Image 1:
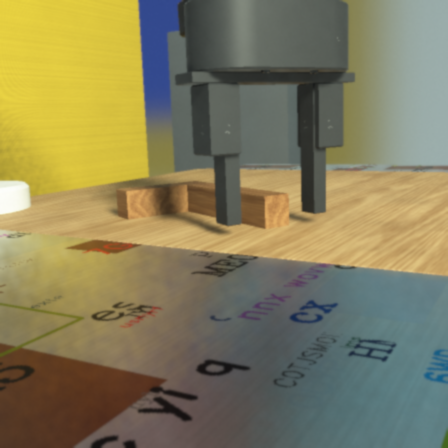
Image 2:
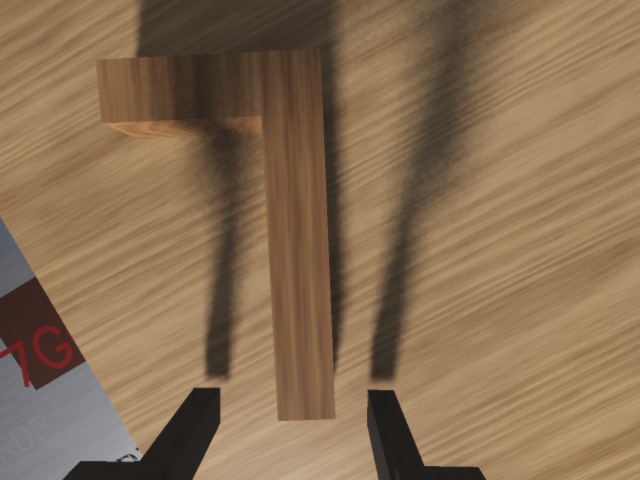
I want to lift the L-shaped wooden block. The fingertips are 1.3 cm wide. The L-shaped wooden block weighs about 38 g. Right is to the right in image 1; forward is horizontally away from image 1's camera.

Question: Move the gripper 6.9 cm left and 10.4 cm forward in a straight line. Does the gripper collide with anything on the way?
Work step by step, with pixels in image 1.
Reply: Path of the gripper's tip: (273, 217) to (175, 199)
Height above the table: 0.7 cm to 0.7 cm
After 9.3 cm, a finger hits the L-shaped wooden block at (146, 189).
Answer: Yes.
